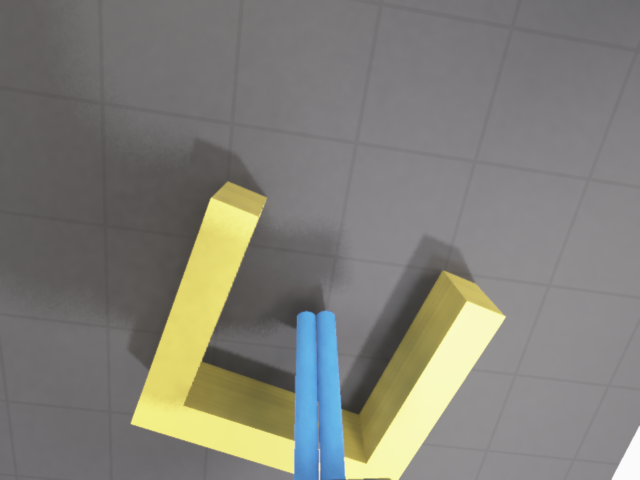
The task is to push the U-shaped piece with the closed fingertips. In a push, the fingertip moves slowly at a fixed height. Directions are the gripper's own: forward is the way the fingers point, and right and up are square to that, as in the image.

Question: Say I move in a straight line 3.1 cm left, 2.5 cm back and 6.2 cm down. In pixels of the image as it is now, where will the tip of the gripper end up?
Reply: (244, 468)

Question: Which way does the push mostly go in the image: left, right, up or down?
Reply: down

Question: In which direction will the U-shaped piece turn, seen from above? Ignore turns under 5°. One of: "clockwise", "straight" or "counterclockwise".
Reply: straight
